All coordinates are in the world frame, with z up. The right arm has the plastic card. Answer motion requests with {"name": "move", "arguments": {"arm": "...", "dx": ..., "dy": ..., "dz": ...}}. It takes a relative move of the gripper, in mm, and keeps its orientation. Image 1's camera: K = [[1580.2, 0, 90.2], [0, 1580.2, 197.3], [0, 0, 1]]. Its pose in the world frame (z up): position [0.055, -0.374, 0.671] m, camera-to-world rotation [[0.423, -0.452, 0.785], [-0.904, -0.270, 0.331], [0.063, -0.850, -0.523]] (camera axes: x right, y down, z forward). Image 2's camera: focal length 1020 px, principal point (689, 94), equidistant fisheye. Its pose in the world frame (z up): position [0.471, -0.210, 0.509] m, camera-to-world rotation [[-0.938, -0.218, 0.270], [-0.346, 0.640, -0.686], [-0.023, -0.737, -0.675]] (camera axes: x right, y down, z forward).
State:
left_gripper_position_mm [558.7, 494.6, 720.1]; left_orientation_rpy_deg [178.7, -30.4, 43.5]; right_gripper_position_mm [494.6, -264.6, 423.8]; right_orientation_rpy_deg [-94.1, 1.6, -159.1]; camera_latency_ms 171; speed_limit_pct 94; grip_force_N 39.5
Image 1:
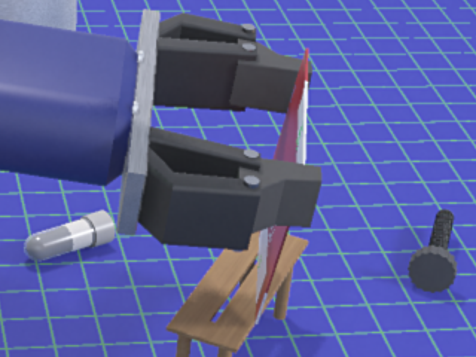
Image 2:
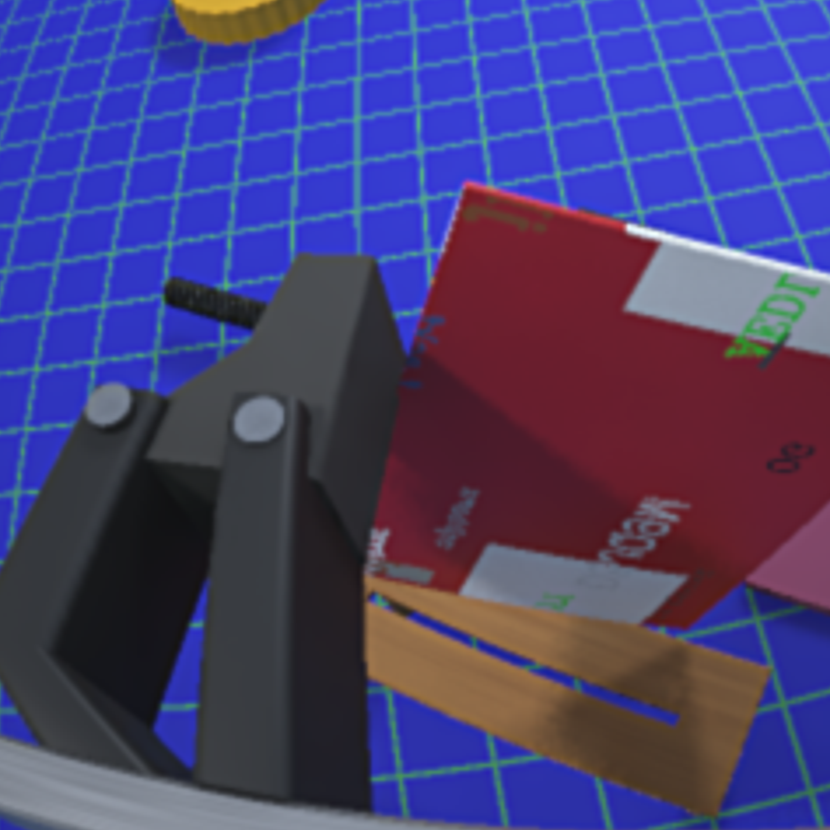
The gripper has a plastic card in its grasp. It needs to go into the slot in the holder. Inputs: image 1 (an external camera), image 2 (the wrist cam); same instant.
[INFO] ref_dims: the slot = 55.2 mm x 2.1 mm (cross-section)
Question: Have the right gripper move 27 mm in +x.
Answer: {"name": "move", "arguments": {"arm": "right", "dx": 27.0, "dy": 0.0, "dz": 0.0}}

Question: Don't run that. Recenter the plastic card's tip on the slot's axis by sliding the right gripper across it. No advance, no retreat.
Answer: {"name": "move", "arguments": {"arm": "right", "dx": 0.4, "dy": 6.1, "dz": 0.0}}
